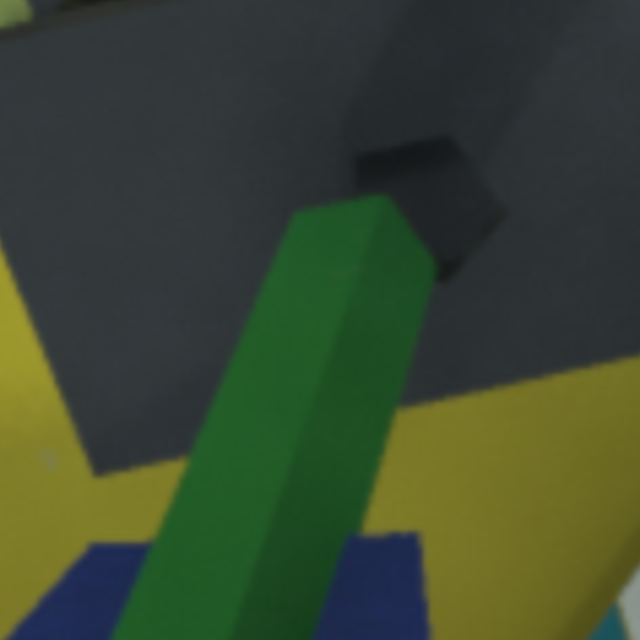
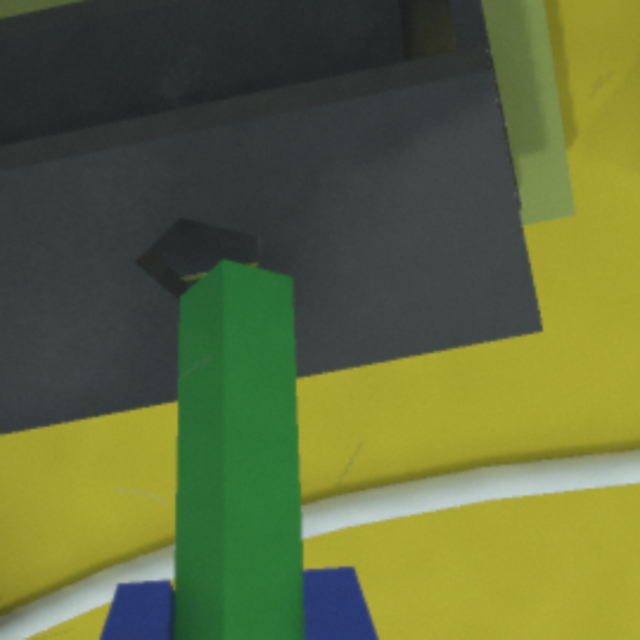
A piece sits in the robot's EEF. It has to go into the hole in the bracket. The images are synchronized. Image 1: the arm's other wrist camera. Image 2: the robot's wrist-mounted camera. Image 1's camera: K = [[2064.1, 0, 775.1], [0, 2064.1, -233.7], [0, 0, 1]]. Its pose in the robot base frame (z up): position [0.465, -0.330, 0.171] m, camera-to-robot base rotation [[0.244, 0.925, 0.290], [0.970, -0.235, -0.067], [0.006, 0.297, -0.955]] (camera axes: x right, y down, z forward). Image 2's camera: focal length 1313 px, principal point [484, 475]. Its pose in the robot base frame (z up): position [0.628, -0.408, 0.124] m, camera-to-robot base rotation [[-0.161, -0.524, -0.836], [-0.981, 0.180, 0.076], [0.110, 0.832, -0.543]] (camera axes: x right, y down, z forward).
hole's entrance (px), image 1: [420, 208]
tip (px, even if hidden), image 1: [360, 253]
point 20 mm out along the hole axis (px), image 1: [372, 361]
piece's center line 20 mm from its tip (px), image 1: [301, 417]
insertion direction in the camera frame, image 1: [-0.01, -0.30, 0.95]
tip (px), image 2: [241, 293]
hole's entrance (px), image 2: [204, 263]
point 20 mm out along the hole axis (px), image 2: [202, 427]
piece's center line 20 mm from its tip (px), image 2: [243, 463]
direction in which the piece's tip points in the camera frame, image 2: [-0.11, -0.83, 0.54]
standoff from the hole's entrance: 5 mm
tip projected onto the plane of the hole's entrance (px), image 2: [240, 256]
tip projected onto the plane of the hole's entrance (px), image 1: [372, 220]

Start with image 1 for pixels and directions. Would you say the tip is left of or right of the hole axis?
left

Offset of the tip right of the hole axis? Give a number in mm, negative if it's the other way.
-3

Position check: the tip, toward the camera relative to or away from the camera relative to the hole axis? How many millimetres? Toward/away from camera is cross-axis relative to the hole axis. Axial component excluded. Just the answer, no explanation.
2 mm away

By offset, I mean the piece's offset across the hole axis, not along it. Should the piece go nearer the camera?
Yes

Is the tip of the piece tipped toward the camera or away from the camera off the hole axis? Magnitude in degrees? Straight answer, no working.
0°

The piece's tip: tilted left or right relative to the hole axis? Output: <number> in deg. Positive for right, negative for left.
0
